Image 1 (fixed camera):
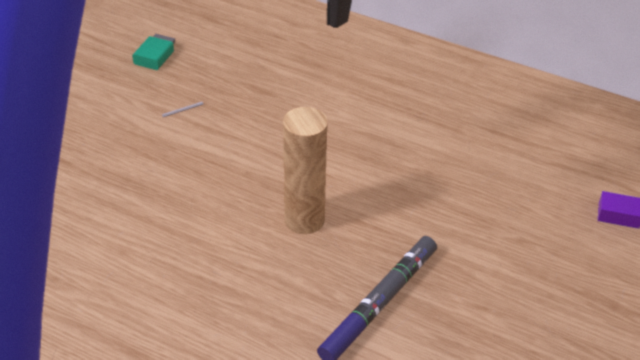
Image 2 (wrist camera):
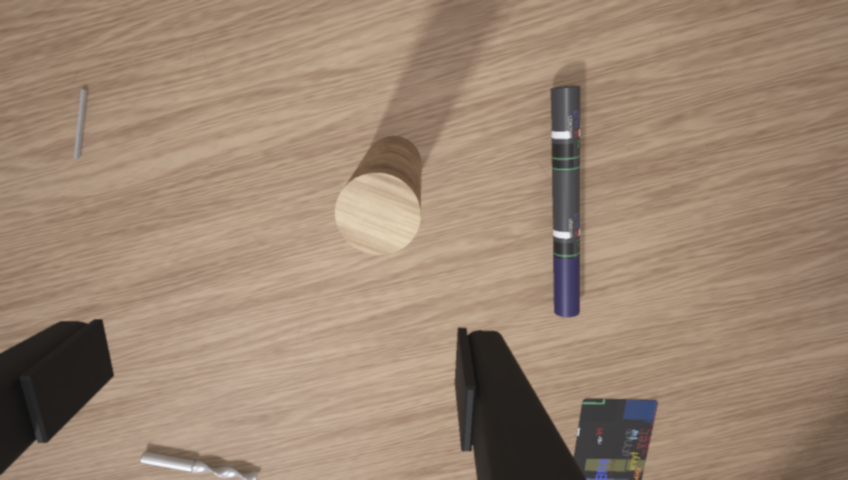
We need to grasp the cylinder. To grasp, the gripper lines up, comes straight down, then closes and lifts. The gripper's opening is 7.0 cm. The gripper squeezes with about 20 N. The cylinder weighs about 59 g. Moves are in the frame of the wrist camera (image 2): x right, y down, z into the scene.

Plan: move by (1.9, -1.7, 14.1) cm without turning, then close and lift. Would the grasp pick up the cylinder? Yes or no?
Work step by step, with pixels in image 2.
Open fingertips: (332, 249) and (477, 252)
Their height above the table: 7.2 cm
Way in: clear.
Between the pads: nothing. They close 0.5 cm to the side of it.
Answer: No
